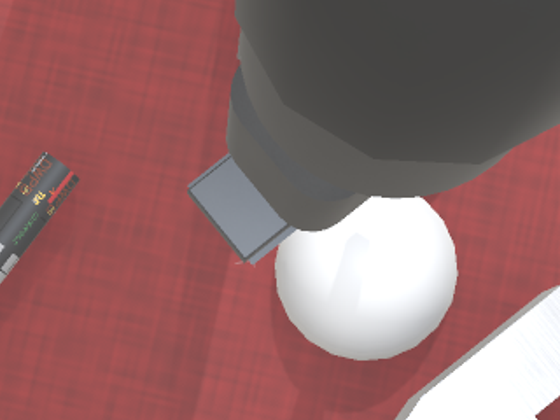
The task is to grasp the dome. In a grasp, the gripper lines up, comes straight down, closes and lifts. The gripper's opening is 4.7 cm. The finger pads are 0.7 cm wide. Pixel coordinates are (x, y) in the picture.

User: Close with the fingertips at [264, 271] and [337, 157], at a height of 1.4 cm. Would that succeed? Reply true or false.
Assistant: false
